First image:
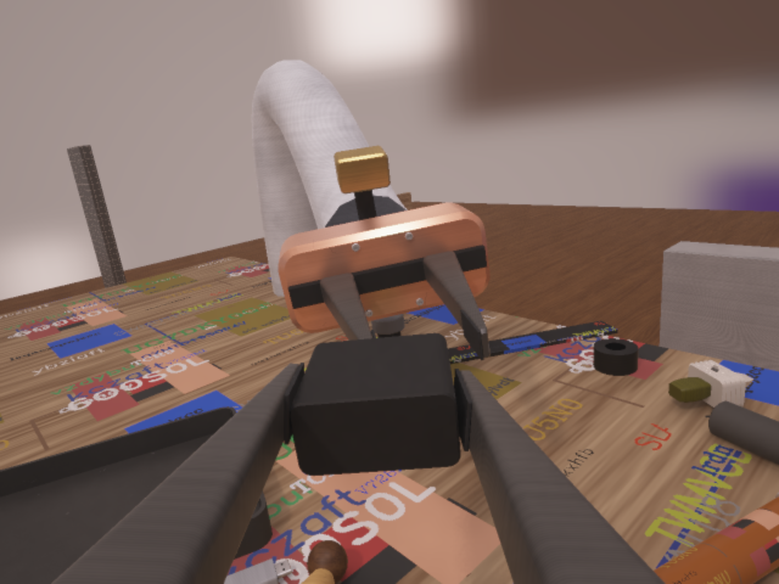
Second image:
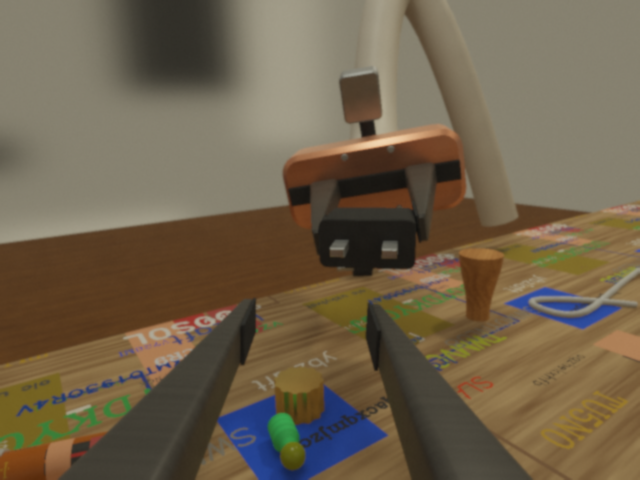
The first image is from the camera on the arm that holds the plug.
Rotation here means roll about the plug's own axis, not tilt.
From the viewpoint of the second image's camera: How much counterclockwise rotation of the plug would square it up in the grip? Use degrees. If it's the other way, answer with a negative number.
8.8
